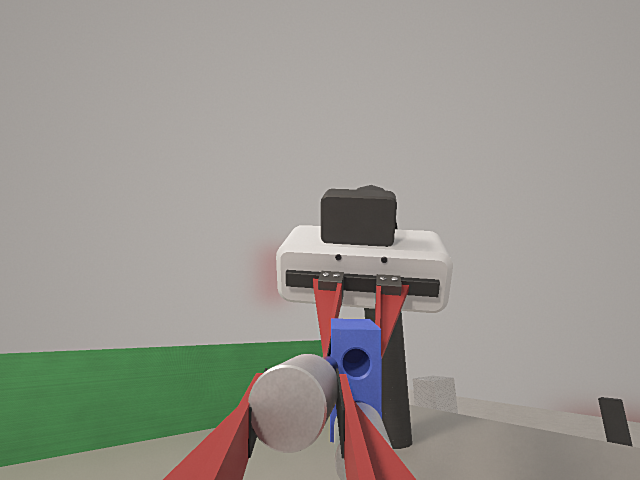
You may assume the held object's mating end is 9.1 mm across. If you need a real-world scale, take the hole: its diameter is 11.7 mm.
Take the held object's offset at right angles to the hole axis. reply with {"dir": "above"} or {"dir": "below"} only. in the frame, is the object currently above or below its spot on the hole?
{"dir": "below"}

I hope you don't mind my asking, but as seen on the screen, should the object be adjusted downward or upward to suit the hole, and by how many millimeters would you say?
Upward, 1 mm

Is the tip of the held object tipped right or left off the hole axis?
right

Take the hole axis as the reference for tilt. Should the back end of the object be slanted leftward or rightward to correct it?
It should be slanted rightward.

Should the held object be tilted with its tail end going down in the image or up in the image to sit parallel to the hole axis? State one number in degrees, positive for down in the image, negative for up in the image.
5

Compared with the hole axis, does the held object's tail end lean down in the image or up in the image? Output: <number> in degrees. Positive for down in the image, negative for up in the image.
-5

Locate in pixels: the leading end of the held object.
(327, 368)

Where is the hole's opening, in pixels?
(356, 363)

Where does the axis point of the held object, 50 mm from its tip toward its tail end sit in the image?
(299, 394)

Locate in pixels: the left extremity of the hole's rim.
(342, 363)

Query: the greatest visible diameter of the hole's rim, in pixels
29 px

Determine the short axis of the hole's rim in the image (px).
27 px

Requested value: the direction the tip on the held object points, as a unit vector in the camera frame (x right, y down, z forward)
[0.17, 0.21, 0.96]

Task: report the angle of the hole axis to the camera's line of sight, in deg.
13°

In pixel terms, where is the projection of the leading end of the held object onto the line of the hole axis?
(357, 366)

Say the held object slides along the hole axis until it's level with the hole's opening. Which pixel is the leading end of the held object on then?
(327, 364)
